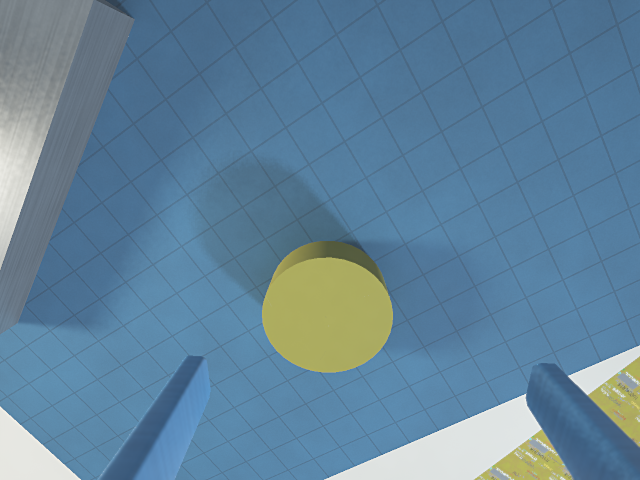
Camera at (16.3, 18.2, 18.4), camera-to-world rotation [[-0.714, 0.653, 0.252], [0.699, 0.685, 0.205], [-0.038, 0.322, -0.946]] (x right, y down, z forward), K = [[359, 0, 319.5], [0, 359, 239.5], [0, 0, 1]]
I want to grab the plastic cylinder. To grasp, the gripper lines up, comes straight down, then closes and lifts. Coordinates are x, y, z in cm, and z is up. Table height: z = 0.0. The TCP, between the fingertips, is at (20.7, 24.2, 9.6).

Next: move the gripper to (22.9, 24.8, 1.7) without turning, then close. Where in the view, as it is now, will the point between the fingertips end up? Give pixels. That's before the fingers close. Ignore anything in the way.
(330, 305)

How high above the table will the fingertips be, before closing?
1.7 cm

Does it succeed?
Yes
